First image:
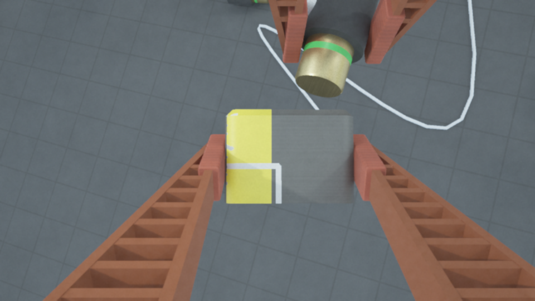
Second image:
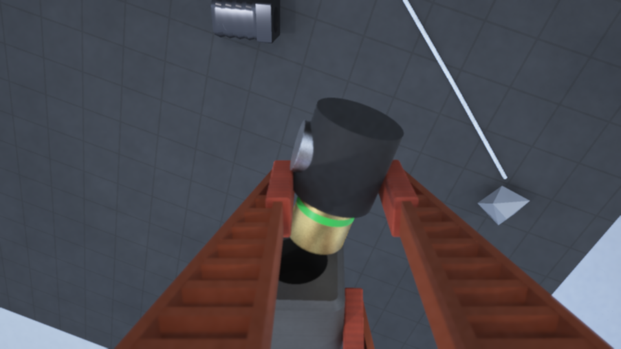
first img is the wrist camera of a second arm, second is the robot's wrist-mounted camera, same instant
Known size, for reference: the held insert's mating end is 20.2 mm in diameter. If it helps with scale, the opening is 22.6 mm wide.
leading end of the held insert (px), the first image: [318, 86]
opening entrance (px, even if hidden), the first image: [302, 117]
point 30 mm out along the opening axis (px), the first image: [301, 44]
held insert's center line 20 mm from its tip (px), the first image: [331, 43]
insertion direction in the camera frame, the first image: [0.00, 1.00, -0.07]
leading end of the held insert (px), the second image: [314, 236]
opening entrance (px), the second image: [296, 259]
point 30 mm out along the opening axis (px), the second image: [294, 196]
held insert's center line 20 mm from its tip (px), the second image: [333, 188]
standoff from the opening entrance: 12.3 mm
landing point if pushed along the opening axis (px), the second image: [314, 260]
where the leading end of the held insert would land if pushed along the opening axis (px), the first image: [318, 116]
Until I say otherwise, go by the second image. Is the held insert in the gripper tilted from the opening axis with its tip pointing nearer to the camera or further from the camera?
nearer
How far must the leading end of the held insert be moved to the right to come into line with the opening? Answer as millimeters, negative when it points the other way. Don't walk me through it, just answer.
-6.5
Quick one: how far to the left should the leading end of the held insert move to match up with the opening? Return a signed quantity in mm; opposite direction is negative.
6.5
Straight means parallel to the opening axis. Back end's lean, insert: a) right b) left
a
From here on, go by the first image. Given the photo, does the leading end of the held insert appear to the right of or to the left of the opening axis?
right
